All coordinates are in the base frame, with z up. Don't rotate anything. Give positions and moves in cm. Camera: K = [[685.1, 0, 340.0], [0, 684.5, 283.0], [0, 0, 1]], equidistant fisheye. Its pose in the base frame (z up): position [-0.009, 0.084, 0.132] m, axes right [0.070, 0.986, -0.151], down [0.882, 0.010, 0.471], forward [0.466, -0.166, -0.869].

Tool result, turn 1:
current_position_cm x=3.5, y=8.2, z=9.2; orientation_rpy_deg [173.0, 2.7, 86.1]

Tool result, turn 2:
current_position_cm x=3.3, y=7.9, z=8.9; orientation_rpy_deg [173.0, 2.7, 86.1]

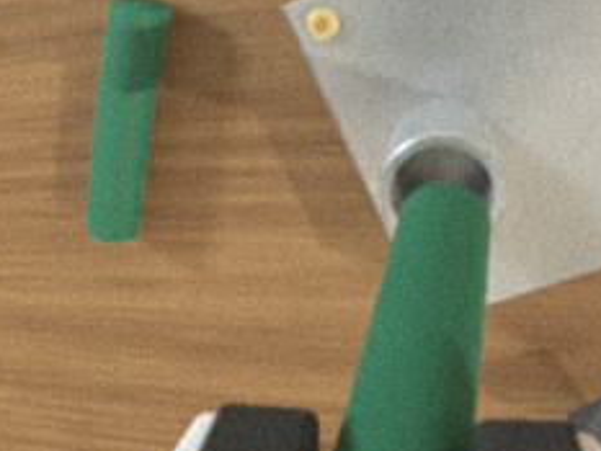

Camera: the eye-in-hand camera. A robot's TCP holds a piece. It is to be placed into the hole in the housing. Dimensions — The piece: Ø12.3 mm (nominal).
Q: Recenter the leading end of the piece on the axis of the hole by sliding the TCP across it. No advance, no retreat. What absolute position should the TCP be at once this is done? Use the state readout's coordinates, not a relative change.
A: x=3.2, y=7.8, z=8.9
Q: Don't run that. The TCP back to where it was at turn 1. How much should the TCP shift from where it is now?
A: x=0.2, y=0.3, z=0.3
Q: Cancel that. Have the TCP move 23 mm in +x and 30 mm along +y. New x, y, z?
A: x=5.6, y=10.9, z=8.9
